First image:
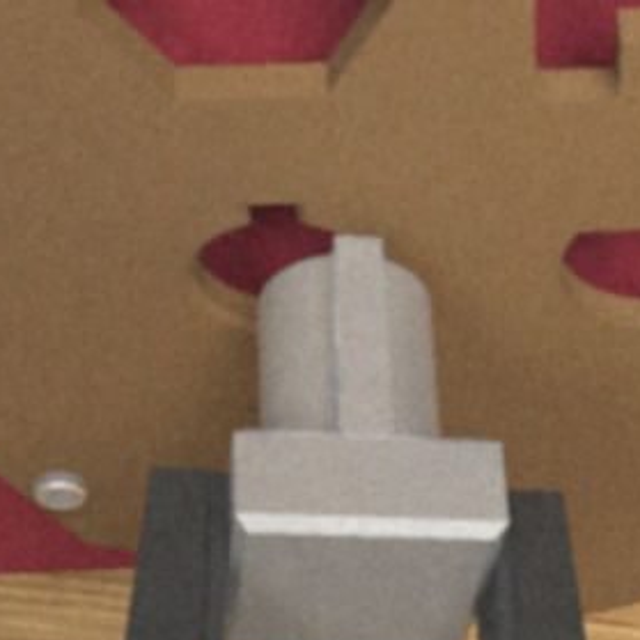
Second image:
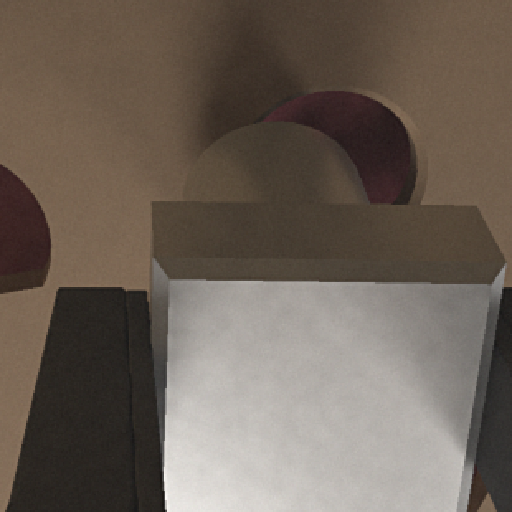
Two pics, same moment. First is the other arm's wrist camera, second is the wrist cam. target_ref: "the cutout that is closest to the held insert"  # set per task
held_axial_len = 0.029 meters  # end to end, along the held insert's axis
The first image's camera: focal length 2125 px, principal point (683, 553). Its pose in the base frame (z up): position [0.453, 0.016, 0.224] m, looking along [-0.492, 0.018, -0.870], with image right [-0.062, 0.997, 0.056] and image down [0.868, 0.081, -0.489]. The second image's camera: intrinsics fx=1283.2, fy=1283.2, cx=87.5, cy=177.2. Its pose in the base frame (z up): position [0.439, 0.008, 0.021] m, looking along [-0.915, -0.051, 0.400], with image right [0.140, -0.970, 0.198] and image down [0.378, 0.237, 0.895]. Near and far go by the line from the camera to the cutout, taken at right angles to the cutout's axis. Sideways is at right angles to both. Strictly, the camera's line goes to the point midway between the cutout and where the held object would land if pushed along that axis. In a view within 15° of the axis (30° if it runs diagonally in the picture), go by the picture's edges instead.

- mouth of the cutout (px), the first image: (283, 280)
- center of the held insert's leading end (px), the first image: (344, 308)
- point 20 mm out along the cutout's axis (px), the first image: (282, 472)
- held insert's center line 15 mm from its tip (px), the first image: (351, 449)
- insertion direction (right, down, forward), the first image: [-0.09, -0.87, 0.48]
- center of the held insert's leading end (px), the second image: (271, 204)
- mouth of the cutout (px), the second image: (329, 178)
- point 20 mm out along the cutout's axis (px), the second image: (375, 292)
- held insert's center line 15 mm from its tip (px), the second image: (292, 296)
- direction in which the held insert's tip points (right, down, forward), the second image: [0.03, -0.43, 0.90]
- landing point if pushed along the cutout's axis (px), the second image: (267, 188)
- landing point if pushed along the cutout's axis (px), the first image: (344, 279)
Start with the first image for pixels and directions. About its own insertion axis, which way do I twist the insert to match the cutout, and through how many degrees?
Counterclockwise, through 11 degrees.
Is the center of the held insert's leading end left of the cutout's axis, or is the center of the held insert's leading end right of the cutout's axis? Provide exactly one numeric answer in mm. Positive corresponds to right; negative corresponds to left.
5
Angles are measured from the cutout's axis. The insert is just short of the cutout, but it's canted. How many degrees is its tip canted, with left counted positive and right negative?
+2°
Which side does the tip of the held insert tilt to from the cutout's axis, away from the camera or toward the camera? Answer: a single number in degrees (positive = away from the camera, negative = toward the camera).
1
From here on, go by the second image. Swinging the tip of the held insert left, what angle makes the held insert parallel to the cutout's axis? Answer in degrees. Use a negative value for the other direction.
2
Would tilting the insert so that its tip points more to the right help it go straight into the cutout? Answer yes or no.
no
